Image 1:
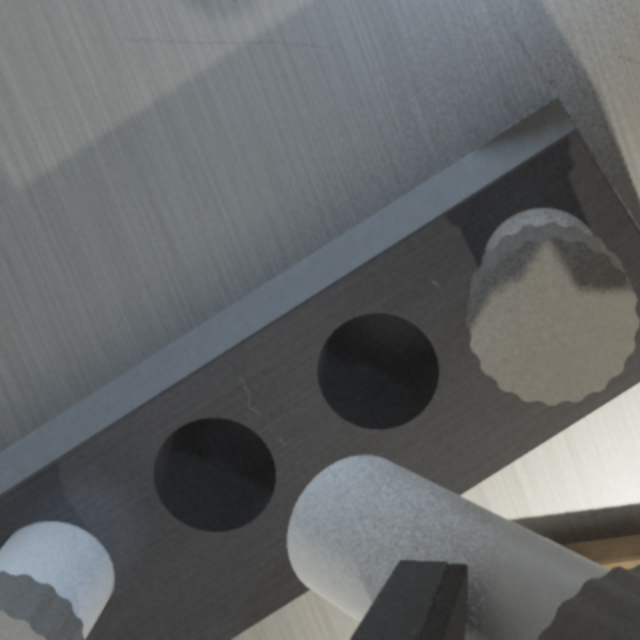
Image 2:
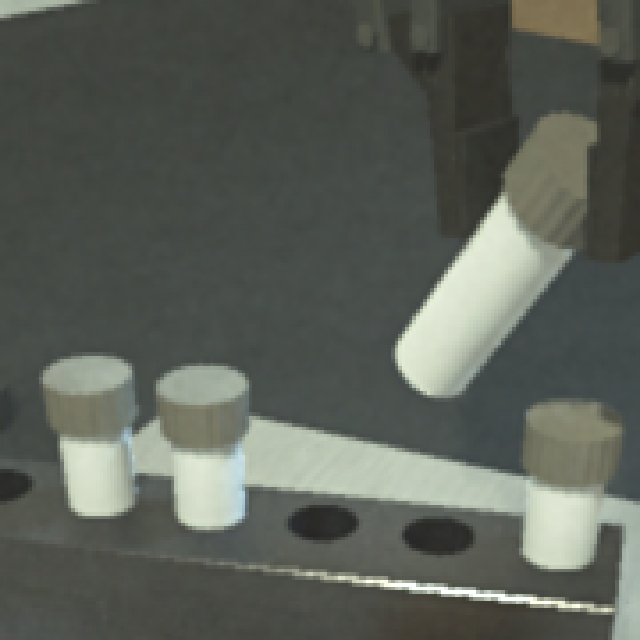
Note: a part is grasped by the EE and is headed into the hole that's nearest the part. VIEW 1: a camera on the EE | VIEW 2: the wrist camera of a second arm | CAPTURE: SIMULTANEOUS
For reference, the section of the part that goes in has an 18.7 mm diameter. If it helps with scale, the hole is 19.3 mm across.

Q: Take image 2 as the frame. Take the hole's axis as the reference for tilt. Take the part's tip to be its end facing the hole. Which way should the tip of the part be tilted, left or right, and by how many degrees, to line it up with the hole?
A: Right, 26 degrees

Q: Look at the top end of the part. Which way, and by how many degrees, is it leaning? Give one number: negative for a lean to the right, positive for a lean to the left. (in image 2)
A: -26°

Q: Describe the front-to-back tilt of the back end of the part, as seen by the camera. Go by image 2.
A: Leaning toward the camera

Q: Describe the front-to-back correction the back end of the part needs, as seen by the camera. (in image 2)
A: Leaning away from the camera

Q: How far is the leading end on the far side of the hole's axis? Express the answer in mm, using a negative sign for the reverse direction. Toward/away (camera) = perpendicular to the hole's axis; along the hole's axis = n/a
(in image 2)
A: -4.6

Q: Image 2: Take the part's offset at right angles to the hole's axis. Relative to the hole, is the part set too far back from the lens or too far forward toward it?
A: Too far forward toward the lens, 4.6 mm.
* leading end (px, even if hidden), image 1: (350, 524)
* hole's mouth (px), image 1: (378, 371)
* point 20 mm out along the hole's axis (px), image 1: (368, 409)
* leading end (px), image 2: (430, 366)
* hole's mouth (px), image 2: (438, 535)
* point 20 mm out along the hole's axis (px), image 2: (442, 467)
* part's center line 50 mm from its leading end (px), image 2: (544, 215)
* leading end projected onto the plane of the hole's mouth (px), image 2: (421, 544)
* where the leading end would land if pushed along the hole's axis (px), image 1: (377, 410)
